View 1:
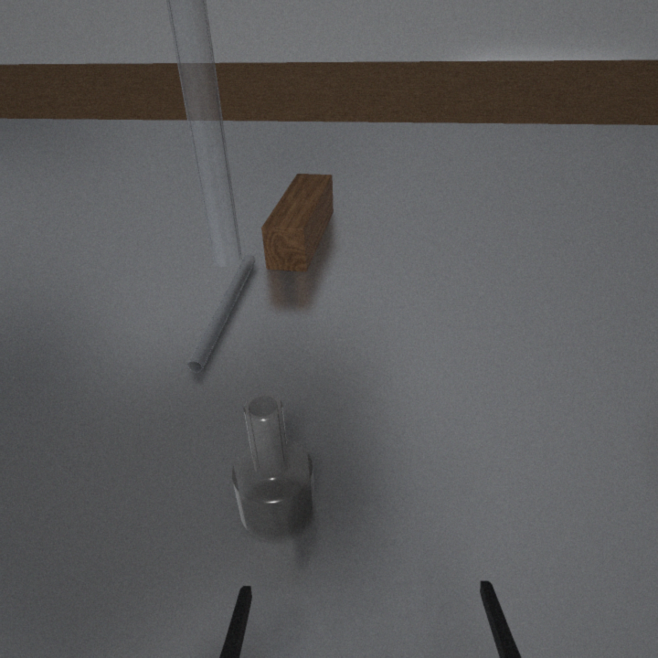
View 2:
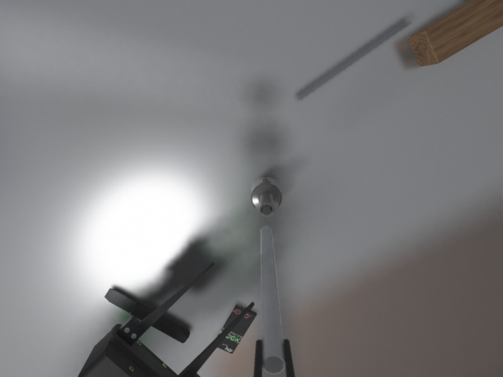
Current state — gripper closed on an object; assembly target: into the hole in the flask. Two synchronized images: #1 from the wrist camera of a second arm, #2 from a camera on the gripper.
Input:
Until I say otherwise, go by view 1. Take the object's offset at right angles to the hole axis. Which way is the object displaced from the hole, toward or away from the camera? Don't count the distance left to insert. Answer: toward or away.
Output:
away
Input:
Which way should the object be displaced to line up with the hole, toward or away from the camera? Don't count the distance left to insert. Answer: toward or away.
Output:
toward
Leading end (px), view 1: (227, 259)
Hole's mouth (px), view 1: (262, 406)
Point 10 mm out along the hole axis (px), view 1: (259, 384)
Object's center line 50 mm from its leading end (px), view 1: (197, 72)
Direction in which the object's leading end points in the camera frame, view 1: [0.03, 0.81, 0.59]
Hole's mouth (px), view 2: (266, 209)
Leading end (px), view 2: (266, 231)
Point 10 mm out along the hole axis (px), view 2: (267, 213)
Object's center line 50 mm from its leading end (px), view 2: (268, 266)
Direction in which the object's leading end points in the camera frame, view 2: [0.02, -0.28, 0.96]
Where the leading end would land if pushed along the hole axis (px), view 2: (265, 204)
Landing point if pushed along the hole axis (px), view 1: (251, 401)
